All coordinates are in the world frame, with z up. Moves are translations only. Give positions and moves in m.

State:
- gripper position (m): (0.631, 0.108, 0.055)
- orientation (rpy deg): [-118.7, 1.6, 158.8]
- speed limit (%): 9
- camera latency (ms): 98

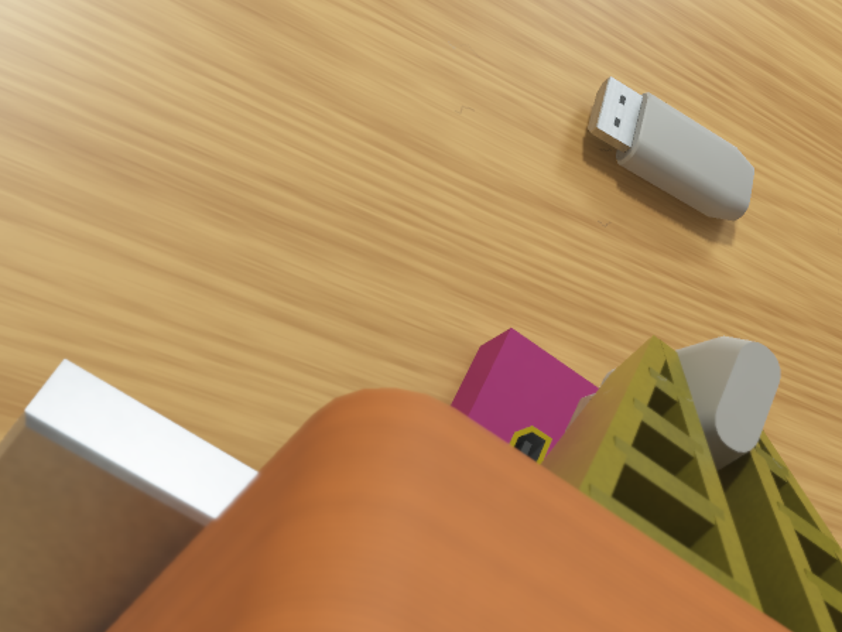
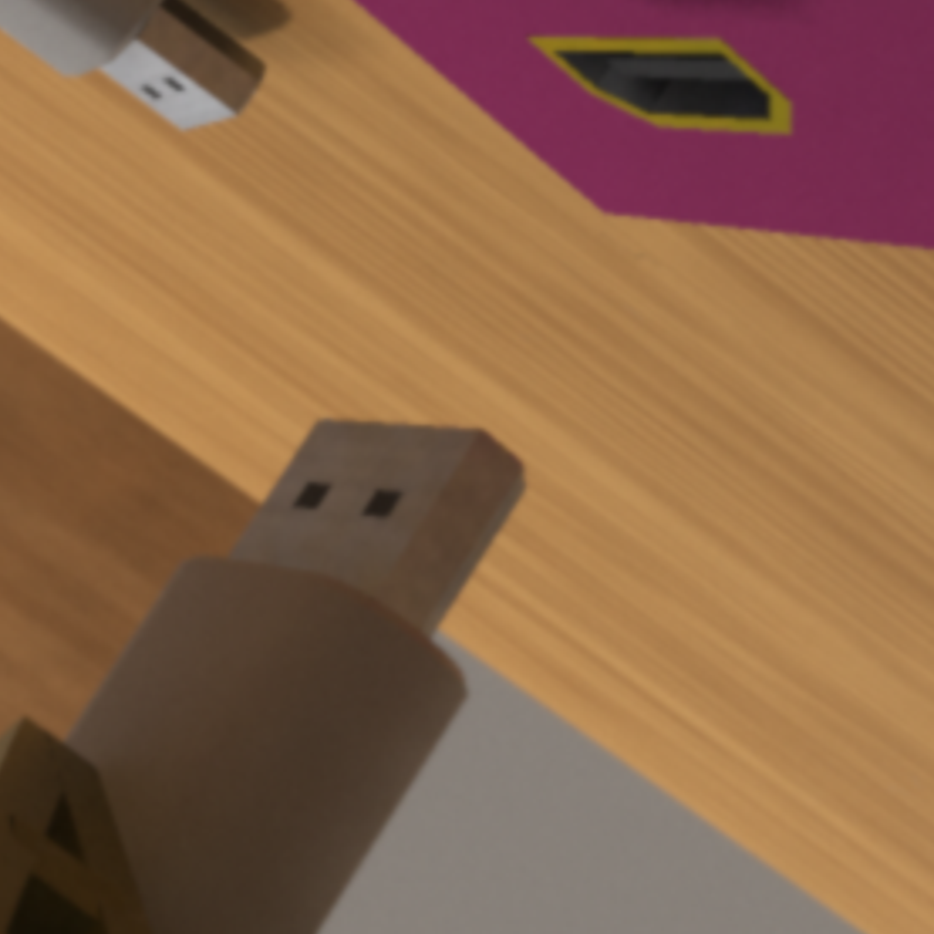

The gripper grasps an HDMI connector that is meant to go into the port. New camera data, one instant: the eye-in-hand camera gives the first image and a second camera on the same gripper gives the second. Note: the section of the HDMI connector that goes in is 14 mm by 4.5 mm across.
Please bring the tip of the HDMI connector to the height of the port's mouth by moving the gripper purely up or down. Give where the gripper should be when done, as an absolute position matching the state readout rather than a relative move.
(0.631, 0.108, 0.036)
